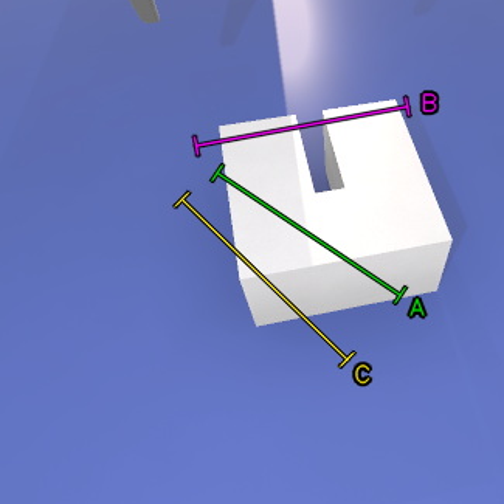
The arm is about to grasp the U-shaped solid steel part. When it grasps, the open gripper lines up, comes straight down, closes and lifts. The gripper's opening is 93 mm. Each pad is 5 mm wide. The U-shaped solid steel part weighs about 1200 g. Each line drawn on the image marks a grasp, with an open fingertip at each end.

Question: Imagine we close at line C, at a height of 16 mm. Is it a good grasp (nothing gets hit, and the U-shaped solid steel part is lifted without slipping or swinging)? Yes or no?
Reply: No
